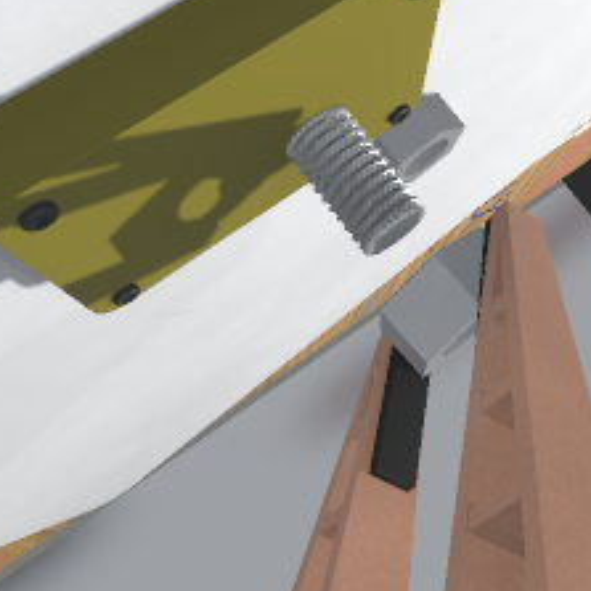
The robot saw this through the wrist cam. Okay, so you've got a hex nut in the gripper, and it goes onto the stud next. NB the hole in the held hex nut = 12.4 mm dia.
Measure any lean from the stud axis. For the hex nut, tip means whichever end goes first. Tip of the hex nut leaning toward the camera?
No
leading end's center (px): (427, 277)
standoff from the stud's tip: 8.3 mm
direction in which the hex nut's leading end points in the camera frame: [-0.67, -0.72, 0.19]
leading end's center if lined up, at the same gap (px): (430, 276)
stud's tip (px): (396, 233)
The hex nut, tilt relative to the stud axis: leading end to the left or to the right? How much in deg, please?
left, 4°
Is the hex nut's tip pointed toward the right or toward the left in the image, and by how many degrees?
Toward the left, 4°
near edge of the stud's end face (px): (392, 227)
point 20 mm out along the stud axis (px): (479, 338)
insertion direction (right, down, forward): [-0.62, -0.77, 0.14]
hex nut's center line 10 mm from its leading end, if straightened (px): (469, 330)
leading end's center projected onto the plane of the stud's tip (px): (394, 234)
